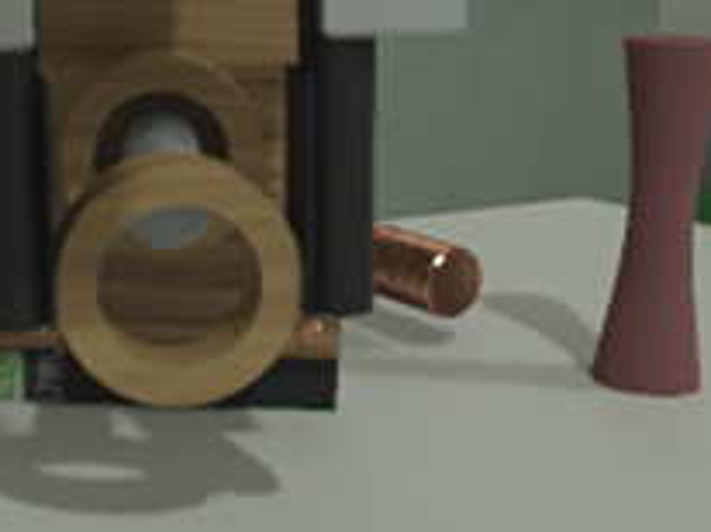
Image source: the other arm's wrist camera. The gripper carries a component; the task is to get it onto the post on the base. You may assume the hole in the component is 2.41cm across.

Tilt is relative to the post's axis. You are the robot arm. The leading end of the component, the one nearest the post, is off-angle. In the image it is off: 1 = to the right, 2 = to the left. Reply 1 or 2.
2

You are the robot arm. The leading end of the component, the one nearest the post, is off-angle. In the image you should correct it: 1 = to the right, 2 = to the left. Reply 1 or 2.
1

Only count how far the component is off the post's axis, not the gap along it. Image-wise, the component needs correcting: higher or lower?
Higher

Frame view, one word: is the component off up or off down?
down
